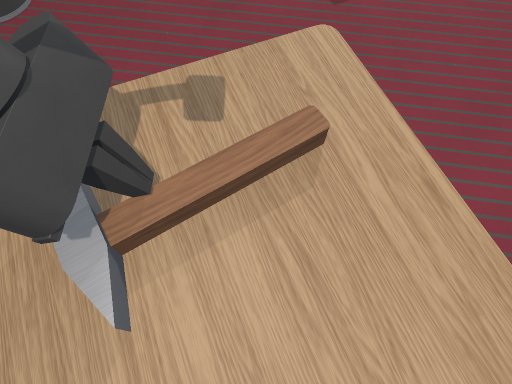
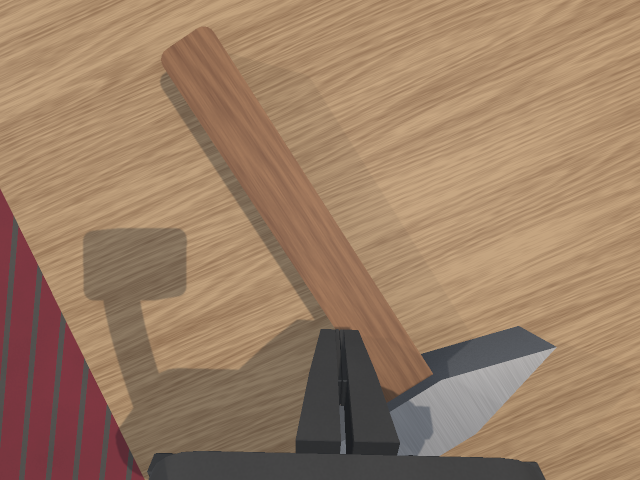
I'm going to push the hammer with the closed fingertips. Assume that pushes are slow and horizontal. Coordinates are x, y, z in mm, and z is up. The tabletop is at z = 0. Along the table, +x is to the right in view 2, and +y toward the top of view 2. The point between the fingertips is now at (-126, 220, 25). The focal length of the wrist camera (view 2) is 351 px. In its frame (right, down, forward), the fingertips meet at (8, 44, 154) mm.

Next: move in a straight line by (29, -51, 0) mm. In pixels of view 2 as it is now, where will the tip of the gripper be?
(401, 451)

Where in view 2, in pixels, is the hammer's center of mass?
(403, 392)

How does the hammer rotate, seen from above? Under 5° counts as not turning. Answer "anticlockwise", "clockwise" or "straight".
anticlockwise

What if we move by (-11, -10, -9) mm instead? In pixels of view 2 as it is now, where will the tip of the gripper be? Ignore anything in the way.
(313, 355)

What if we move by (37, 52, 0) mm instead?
(424, 221)

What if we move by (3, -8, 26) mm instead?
(349, 387)

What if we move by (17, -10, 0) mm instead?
(375, 363)

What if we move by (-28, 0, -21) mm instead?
(279, 326)
